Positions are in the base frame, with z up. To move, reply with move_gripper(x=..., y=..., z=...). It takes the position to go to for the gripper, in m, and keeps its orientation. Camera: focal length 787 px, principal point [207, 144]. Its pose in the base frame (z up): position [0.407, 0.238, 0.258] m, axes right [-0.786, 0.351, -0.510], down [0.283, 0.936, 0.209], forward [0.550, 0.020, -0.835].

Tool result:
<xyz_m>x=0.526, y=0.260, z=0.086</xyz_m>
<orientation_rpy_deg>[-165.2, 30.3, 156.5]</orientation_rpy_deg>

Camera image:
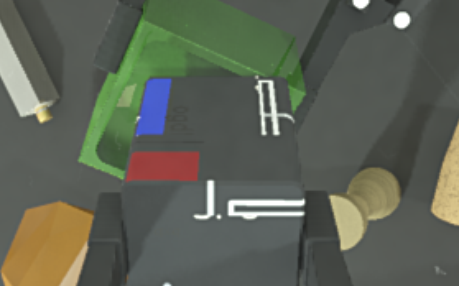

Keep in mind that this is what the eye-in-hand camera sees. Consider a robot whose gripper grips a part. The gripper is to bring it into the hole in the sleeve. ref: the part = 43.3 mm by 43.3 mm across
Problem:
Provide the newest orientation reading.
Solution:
[-165.2, 30.3, 156.5]
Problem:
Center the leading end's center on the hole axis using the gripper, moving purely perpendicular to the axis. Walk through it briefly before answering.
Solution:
Now at x=0.526, y=0.260, z=0.086
Move by x=0.006, y=-0.005, z=0.005
x: 0.526 + 0.006 = 0.532
y: 0.260 - 0.005 = 0.255
z: 0.086 + 0.005 = 0.091
So: move_gripper(x=0.532, y=0.255, z=0.091)
